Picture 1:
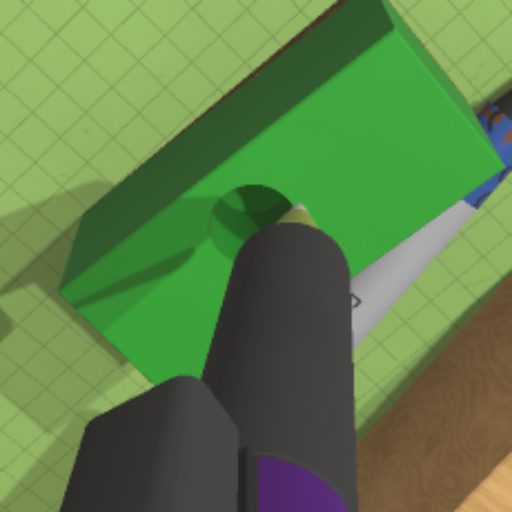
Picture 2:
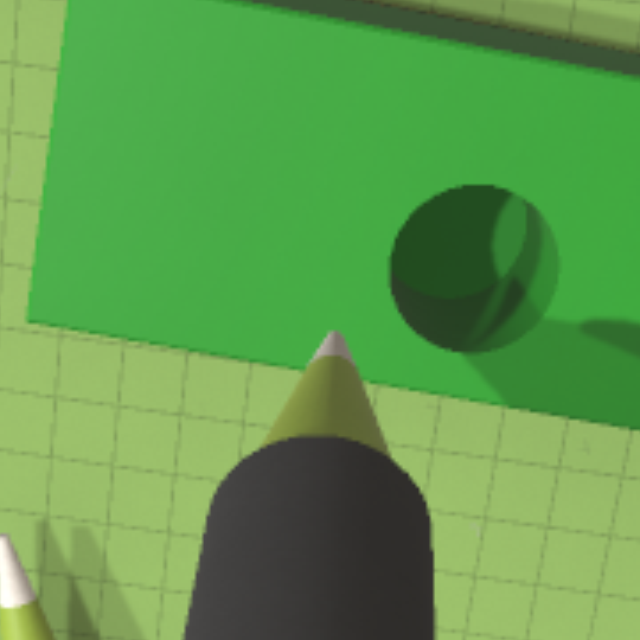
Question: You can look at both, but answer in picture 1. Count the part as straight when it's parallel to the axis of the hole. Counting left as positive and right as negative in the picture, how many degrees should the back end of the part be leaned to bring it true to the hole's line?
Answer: -4°

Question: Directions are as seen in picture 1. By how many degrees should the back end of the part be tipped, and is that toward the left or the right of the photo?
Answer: 4°, toward the right.

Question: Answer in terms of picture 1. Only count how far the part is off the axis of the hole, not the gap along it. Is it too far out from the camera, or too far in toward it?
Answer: Too far in toward the camera, 13.8 mm.

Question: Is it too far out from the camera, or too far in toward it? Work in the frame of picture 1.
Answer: Too far in toward the camera, 13.8 mm.

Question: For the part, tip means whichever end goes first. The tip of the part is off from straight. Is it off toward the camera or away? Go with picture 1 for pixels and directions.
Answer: away

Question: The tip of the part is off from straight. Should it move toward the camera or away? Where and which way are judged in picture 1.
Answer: toward

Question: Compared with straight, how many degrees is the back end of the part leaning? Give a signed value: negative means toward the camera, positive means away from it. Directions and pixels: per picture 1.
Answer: -9°

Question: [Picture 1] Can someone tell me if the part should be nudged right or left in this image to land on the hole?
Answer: It should be nudged left.

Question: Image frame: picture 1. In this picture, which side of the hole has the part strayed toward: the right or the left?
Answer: It has strayed toward the right.
